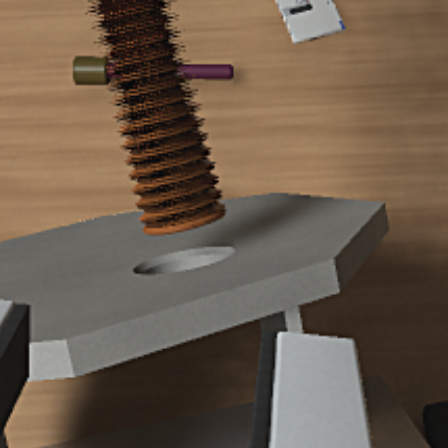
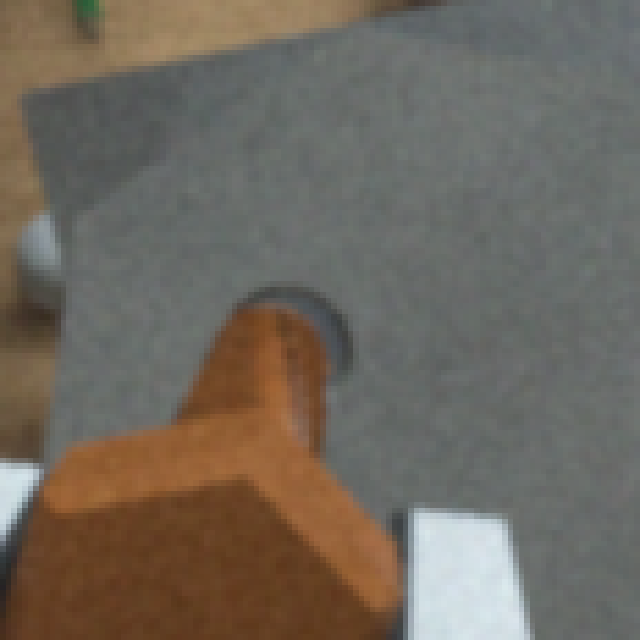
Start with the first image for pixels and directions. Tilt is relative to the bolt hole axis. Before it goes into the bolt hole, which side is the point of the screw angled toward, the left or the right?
It's angled toward the right.
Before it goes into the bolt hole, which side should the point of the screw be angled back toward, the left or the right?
It should be angled back toward the left.
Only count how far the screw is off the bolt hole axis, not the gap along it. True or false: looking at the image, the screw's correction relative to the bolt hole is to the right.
False
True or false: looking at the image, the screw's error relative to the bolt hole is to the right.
True
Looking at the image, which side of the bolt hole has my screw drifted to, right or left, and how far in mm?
Right, 1.9 mm
